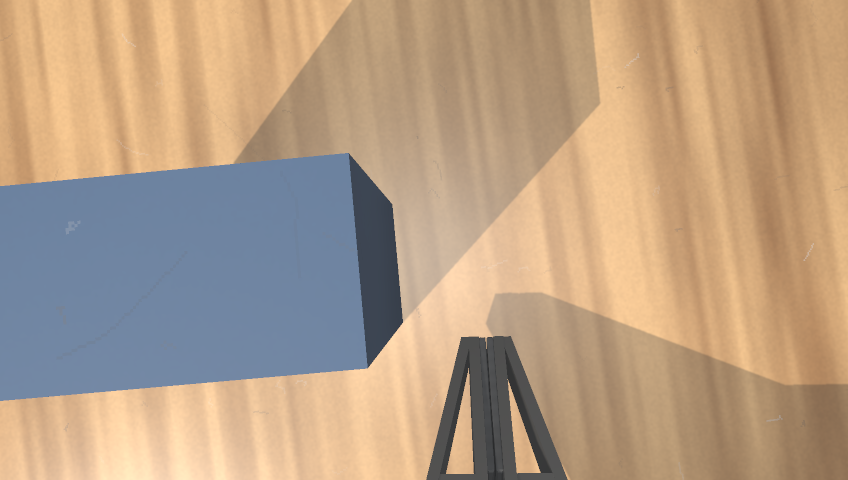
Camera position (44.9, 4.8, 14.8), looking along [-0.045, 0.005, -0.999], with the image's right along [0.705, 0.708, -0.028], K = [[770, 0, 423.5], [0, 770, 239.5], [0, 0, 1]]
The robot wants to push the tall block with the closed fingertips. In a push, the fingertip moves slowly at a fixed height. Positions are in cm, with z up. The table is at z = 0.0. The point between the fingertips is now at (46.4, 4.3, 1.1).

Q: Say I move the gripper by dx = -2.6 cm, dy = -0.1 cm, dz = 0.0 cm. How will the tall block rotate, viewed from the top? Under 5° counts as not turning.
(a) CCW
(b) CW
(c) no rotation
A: a

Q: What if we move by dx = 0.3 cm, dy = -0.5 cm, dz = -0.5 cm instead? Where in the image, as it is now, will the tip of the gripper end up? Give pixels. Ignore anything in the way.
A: (477, 372)
